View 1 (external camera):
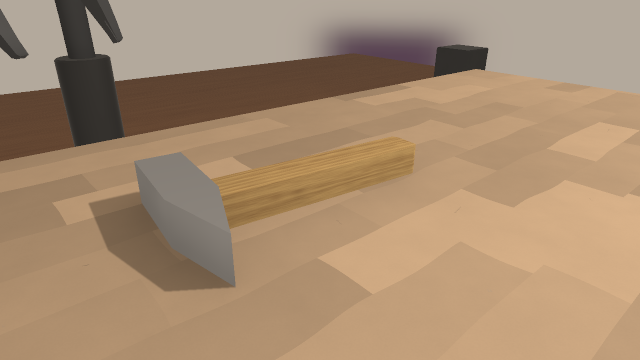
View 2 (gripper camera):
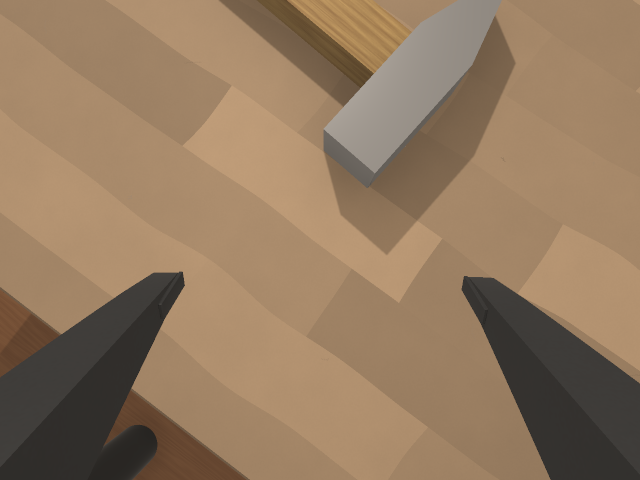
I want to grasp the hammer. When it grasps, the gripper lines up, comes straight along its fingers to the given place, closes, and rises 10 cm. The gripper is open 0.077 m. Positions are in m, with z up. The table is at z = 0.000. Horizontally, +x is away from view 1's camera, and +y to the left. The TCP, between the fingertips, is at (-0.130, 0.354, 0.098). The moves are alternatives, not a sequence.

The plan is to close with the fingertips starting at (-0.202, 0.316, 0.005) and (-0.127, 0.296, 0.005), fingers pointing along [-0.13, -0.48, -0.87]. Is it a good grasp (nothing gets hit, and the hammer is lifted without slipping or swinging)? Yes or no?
No

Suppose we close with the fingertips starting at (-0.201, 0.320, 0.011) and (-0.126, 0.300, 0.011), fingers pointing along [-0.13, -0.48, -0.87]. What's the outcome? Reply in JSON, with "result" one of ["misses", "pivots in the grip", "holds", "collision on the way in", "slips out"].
{"result": "slips out"}

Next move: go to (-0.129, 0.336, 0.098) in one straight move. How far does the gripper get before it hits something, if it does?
All the way

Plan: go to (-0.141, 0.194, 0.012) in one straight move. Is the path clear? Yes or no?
No

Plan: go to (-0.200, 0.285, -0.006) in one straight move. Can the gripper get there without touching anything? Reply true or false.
false
